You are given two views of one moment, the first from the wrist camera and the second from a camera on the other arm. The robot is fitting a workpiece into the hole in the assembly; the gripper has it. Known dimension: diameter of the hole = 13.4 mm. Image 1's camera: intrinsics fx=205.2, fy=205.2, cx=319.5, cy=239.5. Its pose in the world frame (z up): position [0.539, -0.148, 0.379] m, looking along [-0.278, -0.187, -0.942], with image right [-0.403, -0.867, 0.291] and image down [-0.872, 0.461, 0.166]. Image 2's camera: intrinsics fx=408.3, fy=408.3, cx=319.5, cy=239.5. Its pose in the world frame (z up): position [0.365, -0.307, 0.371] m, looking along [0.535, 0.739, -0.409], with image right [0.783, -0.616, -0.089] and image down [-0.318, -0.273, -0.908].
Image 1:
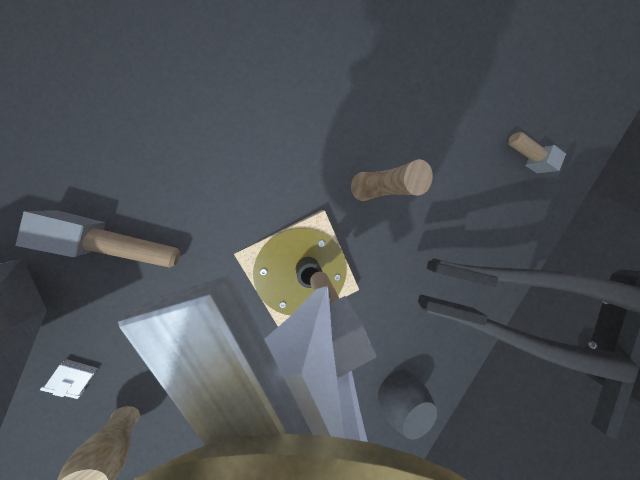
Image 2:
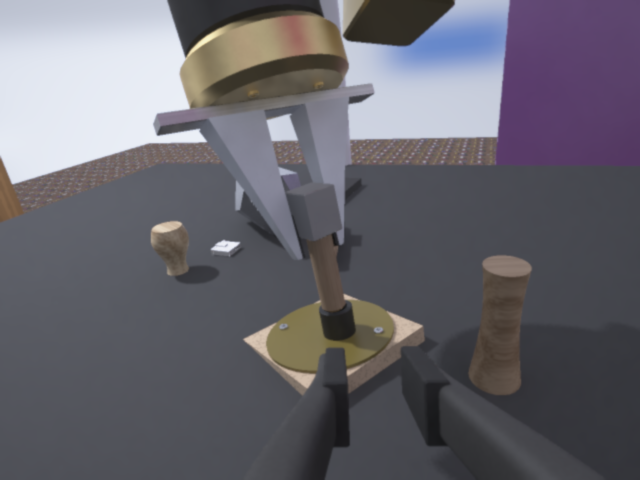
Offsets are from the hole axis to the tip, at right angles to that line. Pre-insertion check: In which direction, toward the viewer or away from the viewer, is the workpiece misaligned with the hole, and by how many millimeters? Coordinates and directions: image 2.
Toward the viewer, 5.9 mm
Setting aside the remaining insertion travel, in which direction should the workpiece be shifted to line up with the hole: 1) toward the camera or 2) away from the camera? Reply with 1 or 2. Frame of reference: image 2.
2
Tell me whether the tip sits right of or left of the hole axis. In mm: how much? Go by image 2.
0.6 mm left
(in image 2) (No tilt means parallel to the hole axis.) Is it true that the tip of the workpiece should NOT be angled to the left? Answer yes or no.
no
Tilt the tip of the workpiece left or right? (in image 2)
Left
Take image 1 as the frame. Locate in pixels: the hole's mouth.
(310, 276)
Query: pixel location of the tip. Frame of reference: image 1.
(318, 279)
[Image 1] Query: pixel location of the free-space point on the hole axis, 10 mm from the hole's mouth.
(312, 281)
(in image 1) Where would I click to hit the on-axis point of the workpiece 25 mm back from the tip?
(326, 297)
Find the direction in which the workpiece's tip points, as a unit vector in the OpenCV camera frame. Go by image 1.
[-0.19, -0.26, 0.95]
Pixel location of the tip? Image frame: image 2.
(334, 307)
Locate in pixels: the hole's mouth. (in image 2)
(335, 306)
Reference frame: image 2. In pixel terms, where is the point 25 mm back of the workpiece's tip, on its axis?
(325, 265)
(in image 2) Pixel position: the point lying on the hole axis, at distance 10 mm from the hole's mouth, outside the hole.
(332, 290)
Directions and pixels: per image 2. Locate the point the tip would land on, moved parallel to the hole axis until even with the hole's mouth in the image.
(334, 311)
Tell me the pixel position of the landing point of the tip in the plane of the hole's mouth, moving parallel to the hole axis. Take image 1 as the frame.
(318, 277)
